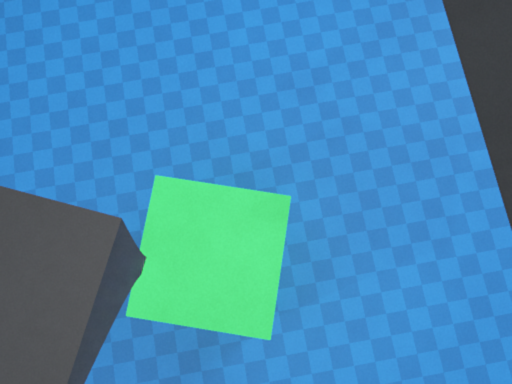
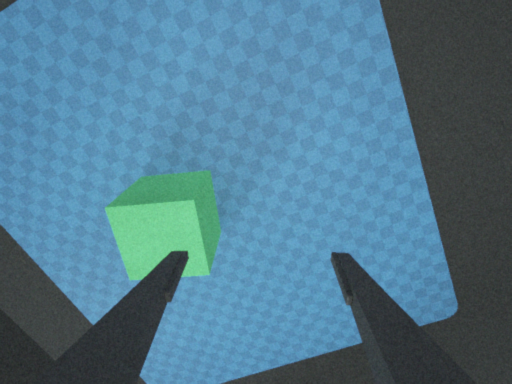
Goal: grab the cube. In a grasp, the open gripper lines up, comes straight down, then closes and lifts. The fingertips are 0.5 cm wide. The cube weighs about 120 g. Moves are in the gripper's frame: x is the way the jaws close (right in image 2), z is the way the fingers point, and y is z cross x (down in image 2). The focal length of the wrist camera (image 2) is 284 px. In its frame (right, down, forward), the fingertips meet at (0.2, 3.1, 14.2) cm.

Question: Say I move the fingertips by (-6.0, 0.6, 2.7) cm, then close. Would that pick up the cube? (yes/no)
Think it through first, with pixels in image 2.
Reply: Open fingertips: (102, 235) and (219, 236)
Their height above the table: 4.7 cm
Way in: clear.
The fingers overlap it by 0.4 cm from their tips.
Width at the pads: 5.1 cm
Once gripped, the pads press on it about 5° from head-on.
Weight: about 120 g
Center of mass: (172, 221), 0.3 cm horizontally from the middle of where it's gripped
The pads can hold that.
Answer: yes
